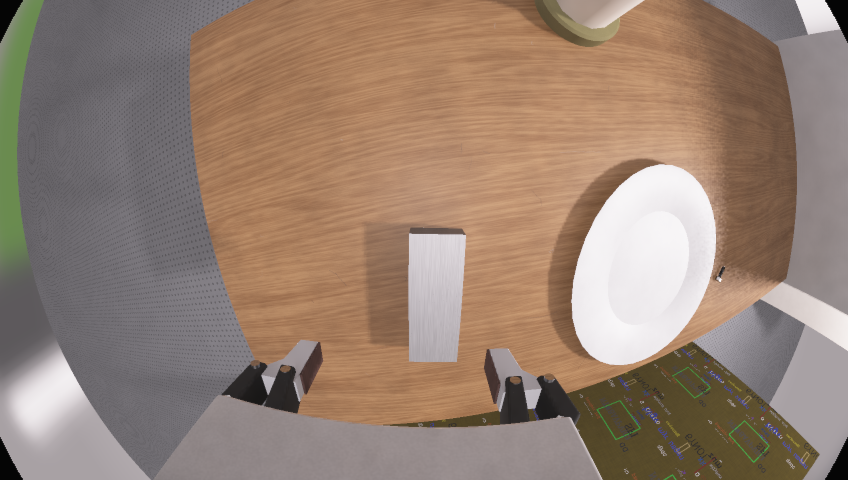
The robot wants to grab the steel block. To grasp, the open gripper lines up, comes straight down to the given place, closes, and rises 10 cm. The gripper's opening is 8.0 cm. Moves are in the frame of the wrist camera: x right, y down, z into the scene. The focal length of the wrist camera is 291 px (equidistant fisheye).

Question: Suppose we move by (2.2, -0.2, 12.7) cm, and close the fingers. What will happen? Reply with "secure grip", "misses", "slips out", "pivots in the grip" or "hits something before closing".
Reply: secure grip

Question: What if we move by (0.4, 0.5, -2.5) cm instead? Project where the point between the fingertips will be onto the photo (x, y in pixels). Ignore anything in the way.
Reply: (409, 393)

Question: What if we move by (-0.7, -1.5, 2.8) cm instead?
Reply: (392, 313)
